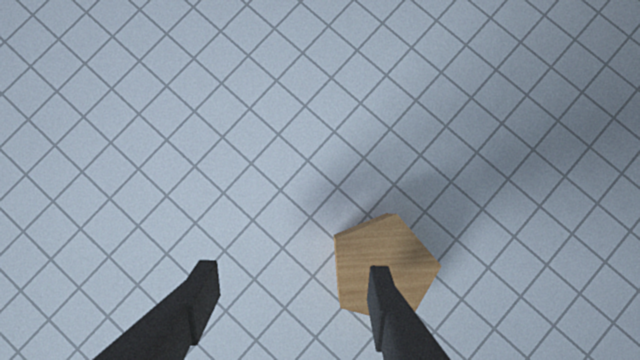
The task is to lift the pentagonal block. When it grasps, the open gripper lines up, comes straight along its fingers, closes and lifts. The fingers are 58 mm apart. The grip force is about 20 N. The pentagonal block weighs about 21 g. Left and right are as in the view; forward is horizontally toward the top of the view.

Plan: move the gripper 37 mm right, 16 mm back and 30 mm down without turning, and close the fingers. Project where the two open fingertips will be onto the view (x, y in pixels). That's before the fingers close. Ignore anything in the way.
[315, 297] and [436, 301]

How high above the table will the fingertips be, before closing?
9 mm

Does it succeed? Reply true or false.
true
